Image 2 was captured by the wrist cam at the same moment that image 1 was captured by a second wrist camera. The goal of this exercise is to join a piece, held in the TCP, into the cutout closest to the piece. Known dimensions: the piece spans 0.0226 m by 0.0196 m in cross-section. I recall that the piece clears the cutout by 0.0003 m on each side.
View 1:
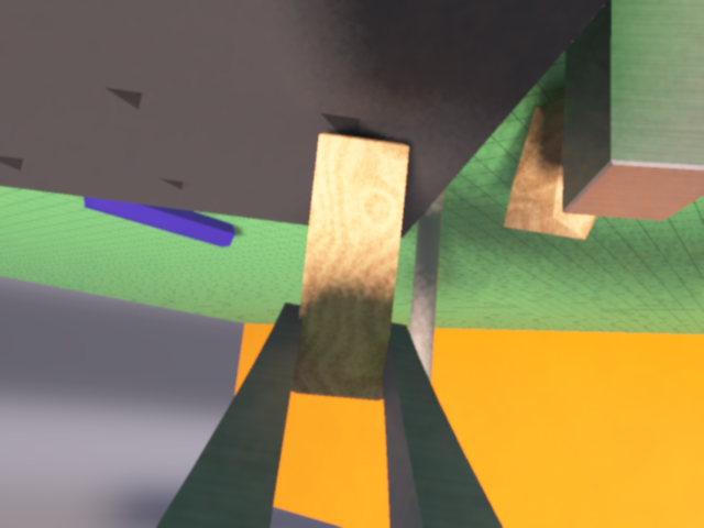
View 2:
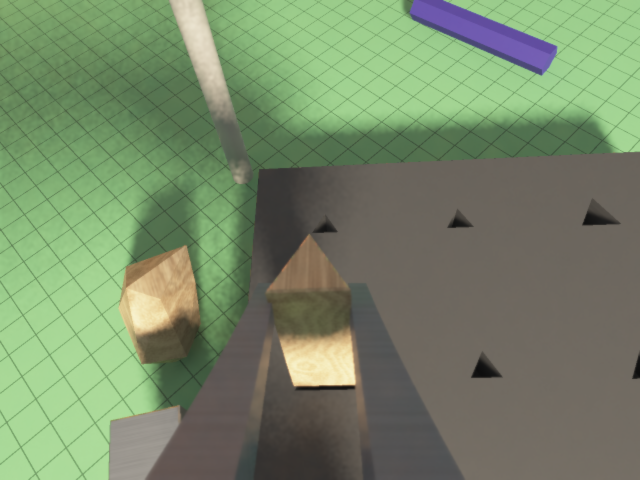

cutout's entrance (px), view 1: [363, 131]
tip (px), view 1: [361, 145]
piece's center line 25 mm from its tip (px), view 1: [351, 239]
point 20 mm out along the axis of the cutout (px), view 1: [355, 203]
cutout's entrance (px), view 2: [325, 371]
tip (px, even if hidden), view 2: [325, 368]
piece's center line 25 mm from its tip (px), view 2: [319, 337]
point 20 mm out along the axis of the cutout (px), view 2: [322, 355]
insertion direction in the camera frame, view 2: [0.07, 0.51, 0.85]
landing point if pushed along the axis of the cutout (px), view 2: [325, 371]
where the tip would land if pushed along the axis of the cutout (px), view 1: [363, 131]

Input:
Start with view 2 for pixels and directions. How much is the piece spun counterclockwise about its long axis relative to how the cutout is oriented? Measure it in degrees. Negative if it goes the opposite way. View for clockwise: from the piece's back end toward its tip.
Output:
0

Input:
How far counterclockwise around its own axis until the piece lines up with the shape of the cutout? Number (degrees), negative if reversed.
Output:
0

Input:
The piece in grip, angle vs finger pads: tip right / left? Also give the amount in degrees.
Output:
5 degrees right

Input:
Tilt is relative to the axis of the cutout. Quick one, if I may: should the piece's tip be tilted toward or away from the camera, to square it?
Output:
Away

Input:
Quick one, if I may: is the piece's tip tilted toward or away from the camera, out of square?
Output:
Toward

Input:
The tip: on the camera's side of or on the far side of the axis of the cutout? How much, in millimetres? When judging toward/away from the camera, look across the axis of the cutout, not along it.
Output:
0.0 mm
